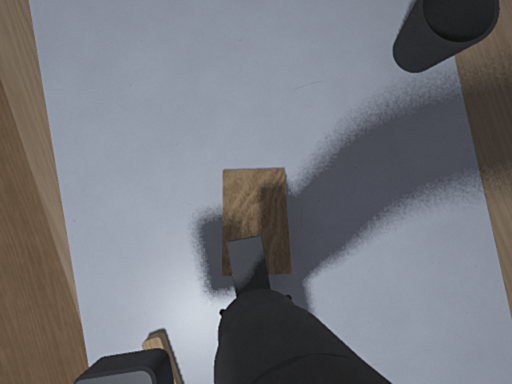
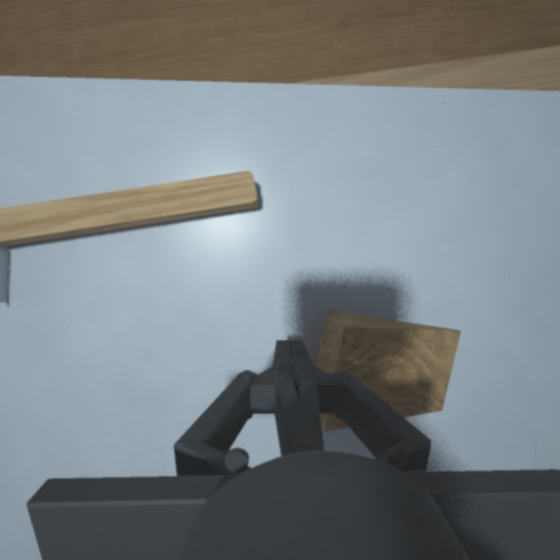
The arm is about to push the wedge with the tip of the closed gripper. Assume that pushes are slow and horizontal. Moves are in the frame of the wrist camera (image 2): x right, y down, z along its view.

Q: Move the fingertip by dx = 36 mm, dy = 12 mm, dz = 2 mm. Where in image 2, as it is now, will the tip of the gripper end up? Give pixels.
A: [351, 370]

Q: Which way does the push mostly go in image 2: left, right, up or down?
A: right

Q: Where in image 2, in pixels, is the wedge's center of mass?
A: [374, 366]

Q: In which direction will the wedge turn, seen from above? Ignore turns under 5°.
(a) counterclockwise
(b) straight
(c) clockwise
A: b

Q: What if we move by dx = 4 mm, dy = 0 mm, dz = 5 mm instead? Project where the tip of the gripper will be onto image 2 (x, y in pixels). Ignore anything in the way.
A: [296, 348]
